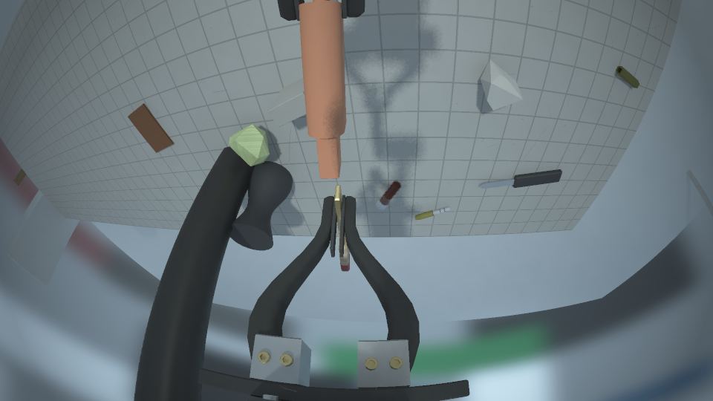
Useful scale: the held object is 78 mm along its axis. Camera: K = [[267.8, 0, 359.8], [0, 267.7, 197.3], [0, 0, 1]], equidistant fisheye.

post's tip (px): [337, 191]
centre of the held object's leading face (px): [331, 170]
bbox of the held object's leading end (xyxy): [319, 162, 341, 179]
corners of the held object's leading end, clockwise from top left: [324, 162], [341, 162], [339, 179], [319, 179]
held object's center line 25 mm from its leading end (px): [326, 106]
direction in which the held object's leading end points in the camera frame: [0.01, 0.83, 0.56]
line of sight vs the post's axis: 39.6°
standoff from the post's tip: 21.8 mm
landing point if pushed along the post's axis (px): [335, 204]

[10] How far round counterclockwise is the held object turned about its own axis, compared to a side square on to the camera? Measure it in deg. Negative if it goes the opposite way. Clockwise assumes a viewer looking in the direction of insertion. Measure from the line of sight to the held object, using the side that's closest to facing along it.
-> -7.5

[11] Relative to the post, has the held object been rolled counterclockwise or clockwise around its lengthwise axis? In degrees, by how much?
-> 0.0°

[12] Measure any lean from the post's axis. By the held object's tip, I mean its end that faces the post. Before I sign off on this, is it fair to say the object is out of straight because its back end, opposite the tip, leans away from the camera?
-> Yes

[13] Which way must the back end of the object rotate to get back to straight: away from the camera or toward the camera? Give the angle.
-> Toward the camera, 17.9°

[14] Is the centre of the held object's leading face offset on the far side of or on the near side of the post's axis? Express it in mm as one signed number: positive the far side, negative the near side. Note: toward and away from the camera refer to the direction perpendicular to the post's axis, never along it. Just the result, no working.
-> -7.1

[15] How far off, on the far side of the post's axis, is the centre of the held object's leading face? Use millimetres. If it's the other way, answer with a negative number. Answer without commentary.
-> -7.1

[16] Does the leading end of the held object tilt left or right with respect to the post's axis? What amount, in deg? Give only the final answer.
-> 1.8° left

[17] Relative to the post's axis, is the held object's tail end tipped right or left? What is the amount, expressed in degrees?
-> 1.8° right
